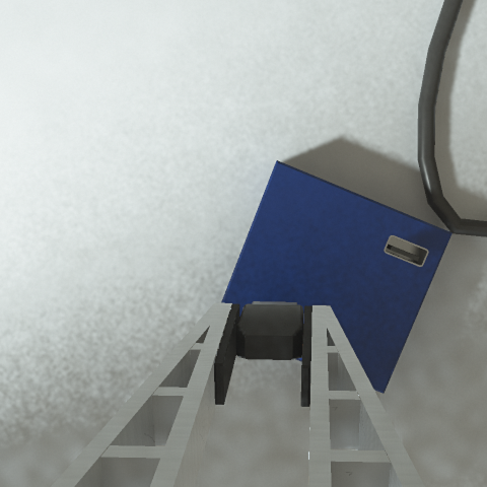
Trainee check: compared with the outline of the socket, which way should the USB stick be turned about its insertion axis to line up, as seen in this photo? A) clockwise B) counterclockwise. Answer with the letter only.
A

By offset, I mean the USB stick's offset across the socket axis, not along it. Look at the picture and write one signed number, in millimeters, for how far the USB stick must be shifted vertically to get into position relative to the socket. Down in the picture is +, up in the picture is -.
-13.3 mm

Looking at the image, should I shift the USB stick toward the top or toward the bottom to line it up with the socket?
Shift it toward the top of the image.

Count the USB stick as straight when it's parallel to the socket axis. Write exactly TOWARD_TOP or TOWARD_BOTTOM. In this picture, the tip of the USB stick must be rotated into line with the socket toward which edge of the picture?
TOWARD_BOTTOM

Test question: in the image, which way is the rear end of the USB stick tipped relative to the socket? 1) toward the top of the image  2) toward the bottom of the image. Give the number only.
2

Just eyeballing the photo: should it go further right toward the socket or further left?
It should go further right.
